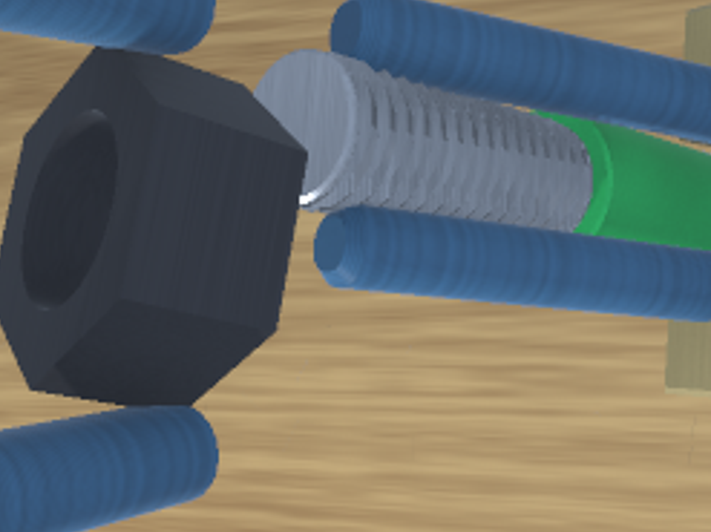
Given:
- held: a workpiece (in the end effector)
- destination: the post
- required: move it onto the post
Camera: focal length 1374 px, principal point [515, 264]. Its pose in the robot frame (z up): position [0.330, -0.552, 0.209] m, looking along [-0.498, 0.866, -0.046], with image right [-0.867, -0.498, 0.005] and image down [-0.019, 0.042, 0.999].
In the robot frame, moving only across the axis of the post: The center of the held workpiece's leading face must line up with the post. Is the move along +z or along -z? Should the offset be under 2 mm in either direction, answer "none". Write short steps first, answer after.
Move toward the bottom of the picture ≈ -15.3 mm, along [0.13, 0.15, 0.98]
Move to the far side ≈ 7.4 mm, along [0.37, 0.91, -0.19]
z: -15.3 × 0.98 + 7.4 × -0.19 = -16.4 mm
Answer: -z
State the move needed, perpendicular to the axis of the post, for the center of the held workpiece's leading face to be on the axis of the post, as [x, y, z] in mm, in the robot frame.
[0.7, 4.4, -16.4]
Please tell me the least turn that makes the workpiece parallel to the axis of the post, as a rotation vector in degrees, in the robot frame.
[-4, -7, -11]
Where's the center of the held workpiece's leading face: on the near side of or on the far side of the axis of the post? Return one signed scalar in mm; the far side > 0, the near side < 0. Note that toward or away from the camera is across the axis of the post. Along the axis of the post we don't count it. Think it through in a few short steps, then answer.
Leading end at [214, 247], post at [294, 125]
Gap along the axis ≈ 14.8 mm
Pushed straight on, it lands at [313, 260]
Its miss has a component of 43.3 px to the near side
Scale that way ≈ 5.83 px/mm
Offset = 43.3 / 5.83 = 7.4 mm
Answer: -7.4
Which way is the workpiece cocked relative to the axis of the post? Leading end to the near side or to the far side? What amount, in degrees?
12 degrees to the near side
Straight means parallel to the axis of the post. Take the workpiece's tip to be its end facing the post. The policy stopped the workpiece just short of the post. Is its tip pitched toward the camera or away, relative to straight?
Its tip is pitched toward the camera.
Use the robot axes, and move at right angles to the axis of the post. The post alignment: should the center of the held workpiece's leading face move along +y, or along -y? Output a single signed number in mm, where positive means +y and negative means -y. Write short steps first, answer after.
Move toward the bottom of the picture ≈ -15.3 mm, along [0.13, 0.15, 0.98]
Move to the far side ≈ 7.4 mm, along [0.37, 0.91, -0.19]
y: -15.3 × 0.15 + 7.4 × 0.91 = 4.4 mm
Answer: 4.4
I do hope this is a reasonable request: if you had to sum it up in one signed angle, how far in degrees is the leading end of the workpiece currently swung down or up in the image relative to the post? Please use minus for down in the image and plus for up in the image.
-5°
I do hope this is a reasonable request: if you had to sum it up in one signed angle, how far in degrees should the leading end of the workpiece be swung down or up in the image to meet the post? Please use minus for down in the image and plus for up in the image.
+5°
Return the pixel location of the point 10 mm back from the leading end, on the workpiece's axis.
[130, 225]
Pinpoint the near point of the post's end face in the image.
[346, 133]
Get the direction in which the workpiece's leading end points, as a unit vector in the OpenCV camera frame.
[0.74, 0.22, 0.64]
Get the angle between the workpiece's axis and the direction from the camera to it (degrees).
62
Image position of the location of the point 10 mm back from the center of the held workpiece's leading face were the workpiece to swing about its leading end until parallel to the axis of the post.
[139, 236]
